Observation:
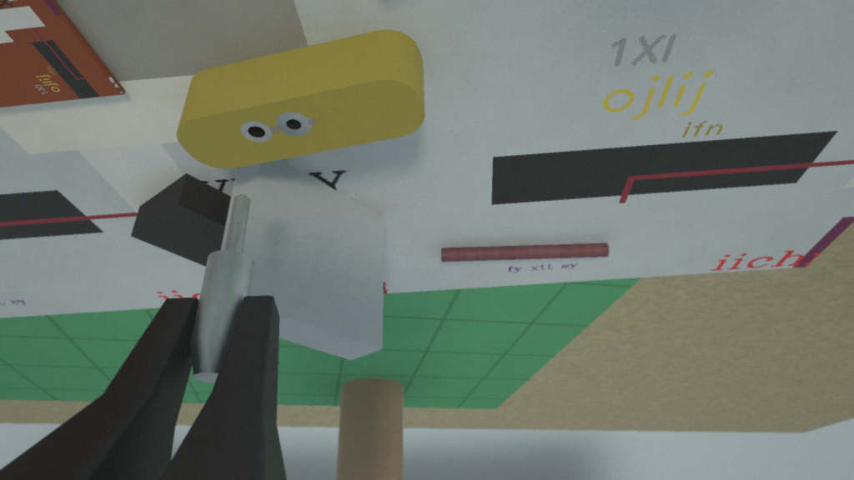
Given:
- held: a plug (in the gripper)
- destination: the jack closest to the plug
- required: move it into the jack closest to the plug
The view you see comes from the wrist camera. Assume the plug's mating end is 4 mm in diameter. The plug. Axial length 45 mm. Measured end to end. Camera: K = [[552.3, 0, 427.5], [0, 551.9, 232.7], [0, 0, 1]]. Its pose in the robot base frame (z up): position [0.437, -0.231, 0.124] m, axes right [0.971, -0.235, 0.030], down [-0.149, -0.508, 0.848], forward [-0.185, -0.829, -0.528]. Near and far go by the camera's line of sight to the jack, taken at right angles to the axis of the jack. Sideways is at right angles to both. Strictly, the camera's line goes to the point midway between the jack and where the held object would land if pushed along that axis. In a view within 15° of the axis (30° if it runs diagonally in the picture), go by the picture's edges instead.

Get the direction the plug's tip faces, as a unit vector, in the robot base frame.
[0.00, 0.00, -1.00]
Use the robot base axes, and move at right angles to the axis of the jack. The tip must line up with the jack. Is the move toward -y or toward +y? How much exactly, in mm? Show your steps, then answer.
Move to the right ≈ 0.5 mm, along [0.82, -0.57, 0.00]
Move away from the viewer ≈ 1.2 mm, along [-0.57, -0.82, 0.00]
y: 0.5 × -0.57 + 1.2 × -0.82 = -1.3 mm
Final answer: 1.3 mm -y
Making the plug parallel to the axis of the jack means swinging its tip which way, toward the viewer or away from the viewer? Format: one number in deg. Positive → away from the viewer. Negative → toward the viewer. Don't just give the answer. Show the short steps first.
Tip at (242, 198)
30 mm back along its center line: (222, 308)
If it were straight, that would be at (222, 308)
The difference has a component of 0.0 px toward the viewer
At about 1.82 px/mm, that's 0.0 / 1.82 = 0.0 mm
Its rear end leans asin(0.0 / 30) = 0° that way
Final answer: 0
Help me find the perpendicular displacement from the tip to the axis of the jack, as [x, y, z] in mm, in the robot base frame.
[-0.3, -1.3, 0.0]
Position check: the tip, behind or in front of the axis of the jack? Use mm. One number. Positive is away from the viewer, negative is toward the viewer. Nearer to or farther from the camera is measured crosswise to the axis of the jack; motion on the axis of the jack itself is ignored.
-1.2
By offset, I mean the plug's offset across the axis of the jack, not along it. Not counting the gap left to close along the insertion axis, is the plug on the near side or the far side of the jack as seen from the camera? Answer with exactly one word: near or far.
near
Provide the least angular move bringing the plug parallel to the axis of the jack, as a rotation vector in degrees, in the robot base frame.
[0, 0, 0]
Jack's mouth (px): (256, 131)
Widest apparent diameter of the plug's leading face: 12 px
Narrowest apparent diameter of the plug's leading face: 6 px
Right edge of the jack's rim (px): (265, 133)
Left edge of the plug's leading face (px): (236, 196)
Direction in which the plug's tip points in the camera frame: [-0.03, -0.85, 0.53]
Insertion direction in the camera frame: [-0.03, -0.85, 0.53]
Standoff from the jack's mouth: 23.1 mm
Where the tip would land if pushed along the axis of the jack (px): (255, 128)
